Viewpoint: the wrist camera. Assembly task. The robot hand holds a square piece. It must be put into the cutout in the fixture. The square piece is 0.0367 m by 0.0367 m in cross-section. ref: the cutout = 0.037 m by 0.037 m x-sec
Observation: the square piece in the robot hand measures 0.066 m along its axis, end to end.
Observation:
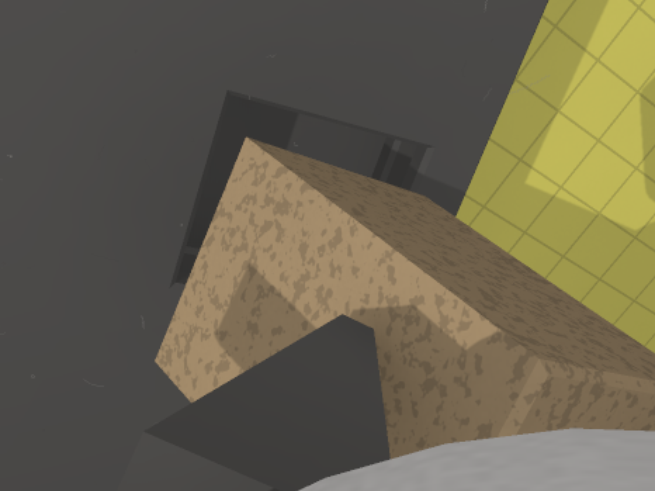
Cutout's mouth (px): [301, 218]
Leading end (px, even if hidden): [291, 271]
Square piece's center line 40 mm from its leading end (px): [441, 401]
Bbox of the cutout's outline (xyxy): [176, 97, 428, 319]
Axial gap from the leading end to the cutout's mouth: 26.4 mm
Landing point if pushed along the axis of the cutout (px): [263, 196]

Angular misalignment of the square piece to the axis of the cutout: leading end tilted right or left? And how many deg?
Left, 18°

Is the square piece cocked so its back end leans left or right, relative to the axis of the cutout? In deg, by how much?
Right, 18°

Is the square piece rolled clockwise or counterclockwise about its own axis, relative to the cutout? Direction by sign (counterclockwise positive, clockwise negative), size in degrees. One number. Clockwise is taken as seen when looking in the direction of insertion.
-9

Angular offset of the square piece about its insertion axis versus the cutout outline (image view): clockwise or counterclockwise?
clockwise

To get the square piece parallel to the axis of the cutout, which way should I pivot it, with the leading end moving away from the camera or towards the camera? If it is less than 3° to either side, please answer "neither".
Away

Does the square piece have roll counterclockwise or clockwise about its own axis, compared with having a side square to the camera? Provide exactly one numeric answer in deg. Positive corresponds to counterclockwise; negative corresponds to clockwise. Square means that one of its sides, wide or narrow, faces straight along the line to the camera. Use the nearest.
22

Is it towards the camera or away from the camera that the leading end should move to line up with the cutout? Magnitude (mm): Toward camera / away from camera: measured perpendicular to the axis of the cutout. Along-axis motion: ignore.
Away, 6.8 mm

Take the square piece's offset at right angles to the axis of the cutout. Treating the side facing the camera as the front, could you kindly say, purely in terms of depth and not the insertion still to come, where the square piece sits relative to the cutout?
In front of it
